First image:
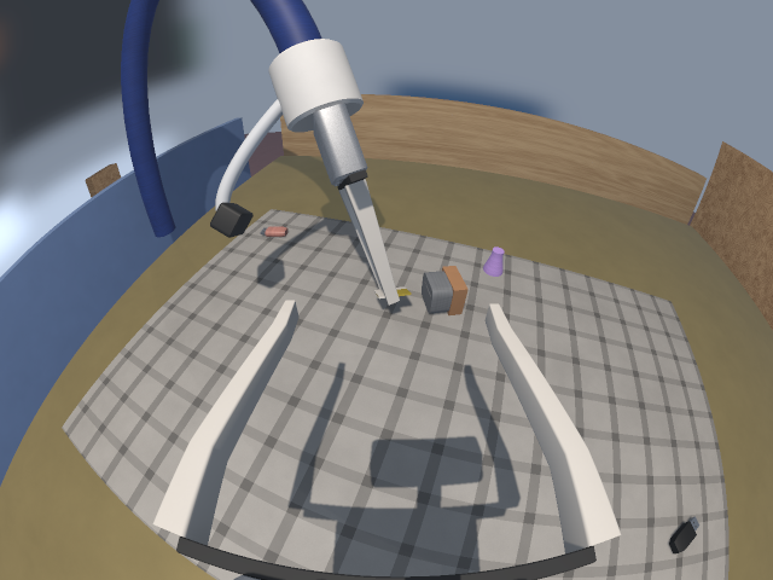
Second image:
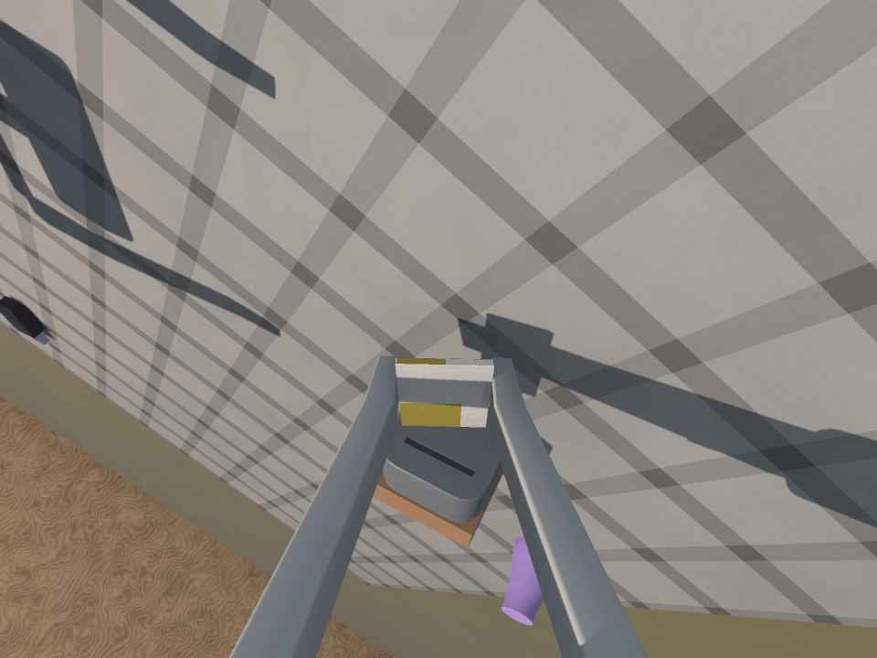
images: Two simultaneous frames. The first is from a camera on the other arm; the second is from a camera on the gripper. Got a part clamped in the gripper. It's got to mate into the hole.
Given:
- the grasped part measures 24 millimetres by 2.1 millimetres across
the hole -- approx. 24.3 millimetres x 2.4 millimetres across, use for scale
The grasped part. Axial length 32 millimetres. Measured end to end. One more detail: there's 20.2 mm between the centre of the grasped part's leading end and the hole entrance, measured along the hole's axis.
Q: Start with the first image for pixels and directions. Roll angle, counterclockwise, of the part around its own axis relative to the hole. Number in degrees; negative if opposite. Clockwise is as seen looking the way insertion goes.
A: 26

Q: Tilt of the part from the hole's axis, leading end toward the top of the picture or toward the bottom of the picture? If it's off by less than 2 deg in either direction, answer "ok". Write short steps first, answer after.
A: Leading end at (407, 290)
30 mm back along its center line: (378, 294)
If it were straight, that would be at (378, 293)
The difference has a component of 0.7 px toward the bottom of the picture
At about 1.02 px/mm, that's 0.7 / 1.02 = 0.7 mm
Its tail end leans asin(0.7 / 30) = 1° that way, so its leading end points toward the top of the picture
=> ok

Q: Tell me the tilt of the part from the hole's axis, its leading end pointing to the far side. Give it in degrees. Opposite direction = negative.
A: 3
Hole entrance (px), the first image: (427, 287)
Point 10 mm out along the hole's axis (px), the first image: (417, 288)
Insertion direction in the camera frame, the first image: [0.99, -0.09, 0.14]
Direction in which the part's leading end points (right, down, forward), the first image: [0.97, -0.11, 0.20]
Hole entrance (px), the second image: (439, 456)
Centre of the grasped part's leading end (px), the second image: (443, 423)
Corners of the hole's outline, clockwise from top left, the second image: (407, 435), (475, 470), (472, 477), (403, 442)
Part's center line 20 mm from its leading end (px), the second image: (444, 387)
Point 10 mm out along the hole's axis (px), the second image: (441, 442)
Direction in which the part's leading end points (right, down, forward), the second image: [0.00, 0.59, 0.81]
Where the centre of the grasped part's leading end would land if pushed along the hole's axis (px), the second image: (439, 453)
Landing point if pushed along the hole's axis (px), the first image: (427, 288)

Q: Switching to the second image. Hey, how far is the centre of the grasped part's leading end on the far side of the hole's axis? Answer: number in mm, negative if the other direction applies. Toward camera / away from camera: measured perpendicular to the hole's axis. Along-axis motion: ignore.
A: 1.1

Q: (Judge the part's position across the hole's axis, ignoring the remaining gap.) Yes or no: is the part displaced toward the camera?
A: No

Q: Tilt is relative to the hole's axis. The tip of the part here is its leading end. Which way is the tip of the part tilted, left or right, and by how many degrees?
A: Right, 3 degrees
